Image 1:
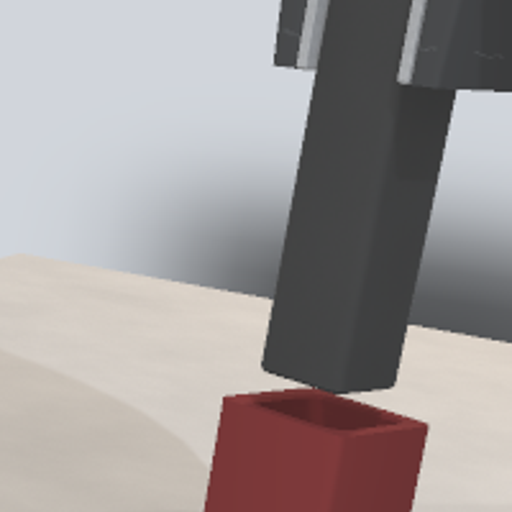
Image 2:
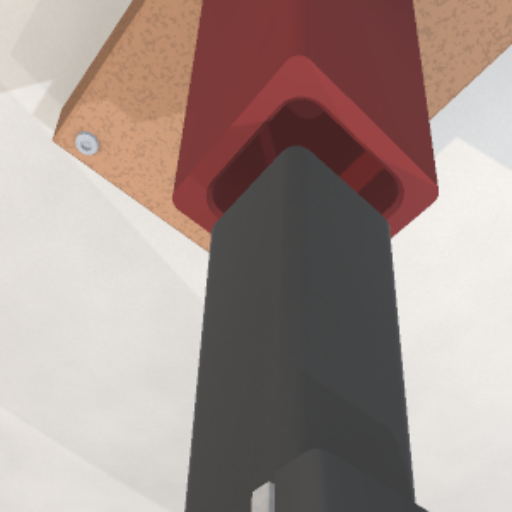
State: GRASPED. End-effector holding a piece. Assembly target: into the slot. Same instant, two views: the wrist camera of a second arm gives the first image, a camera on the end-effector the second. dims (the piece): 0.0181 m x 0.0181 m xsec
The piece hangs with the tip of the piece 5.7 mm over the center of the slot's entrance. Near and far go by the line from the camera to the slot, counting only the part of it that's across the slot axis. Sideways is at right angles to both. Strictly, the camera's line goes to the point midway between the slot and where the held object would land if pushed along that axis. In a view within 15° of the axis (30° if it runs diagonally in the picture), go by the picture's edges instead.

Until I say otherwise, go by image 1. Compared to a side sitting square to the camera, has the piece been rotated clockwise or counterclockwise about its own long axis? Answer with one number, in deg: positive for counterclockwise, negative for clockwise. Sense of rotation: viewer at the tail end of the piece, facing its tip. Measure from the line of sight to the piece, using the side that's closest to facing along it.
-35

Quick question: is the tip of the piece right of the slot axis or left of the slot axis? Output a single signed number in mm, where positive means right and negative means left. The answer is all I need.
-0.8

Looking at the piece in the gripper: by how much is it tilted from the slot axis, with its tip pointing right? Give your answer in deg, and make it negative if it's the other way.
0
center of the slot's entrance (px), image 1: (325, 410)
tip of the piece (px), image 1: (326, 379)
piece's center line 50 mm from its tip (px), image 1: (381, 101)
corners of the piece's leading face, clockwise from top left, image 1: (260, 370), (317, 364), (394, 388), (336, 395)
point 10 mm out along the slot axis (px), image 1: (335, 357)
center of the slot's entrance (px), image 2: (304, 197)
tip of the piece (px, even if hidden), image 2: (300, 228)
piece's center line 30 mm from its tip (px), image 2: (300, 398)
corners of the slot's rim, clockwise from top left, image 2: (300, 91), (409, 194), (308, 281), (201, 200)
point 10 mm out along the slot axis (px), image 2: (304, 245)
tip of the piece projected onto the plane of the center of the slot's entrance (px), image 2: (300, 201)
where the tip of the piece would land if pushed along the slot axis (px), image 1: (321, 409)
